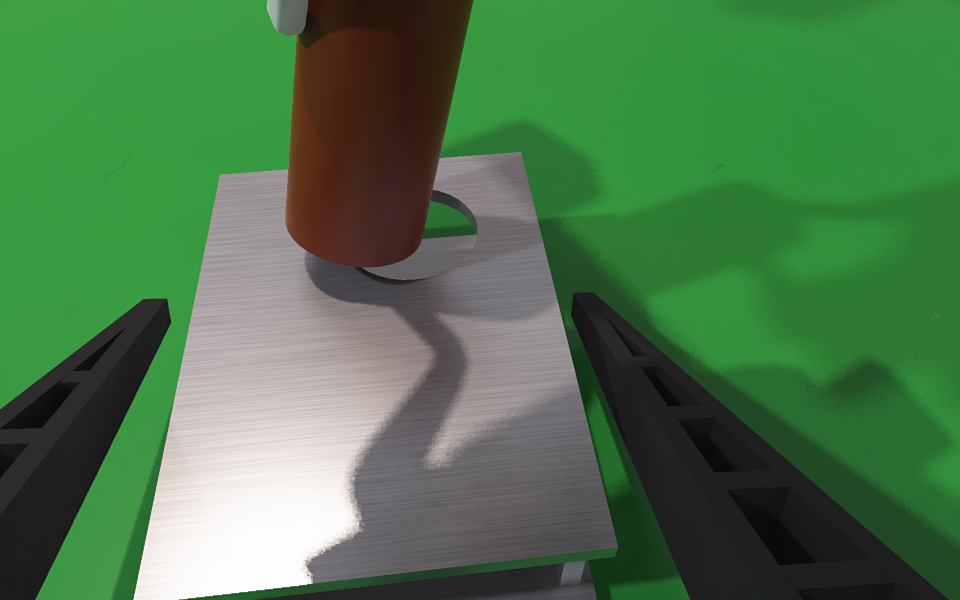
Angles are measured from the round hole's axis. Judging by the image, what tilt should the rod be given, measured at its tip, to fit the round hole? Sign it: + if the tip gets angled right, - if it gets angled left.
15°
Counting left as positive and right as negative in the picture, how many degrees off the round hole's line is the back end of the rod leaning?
-15°
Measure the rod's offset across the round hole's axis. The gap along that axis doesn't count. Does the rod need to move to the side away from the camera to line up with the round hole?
Yes
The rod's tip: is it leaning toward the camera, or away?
toward
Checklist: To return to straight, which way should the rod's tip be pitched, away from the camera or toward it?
The tip should be pitched 6° away from the camera.
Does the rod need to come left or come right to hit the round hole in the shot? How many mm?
Right, 9.1 mm
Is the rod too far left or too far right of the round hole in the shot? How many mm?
Left, 9.1 mm
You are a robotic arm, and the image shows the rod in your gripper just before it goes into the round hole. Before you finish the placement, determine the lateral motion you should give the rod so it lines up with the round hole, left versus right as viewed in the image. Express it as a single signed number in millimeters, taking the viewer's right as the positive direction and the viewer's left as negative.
+9.1 mm
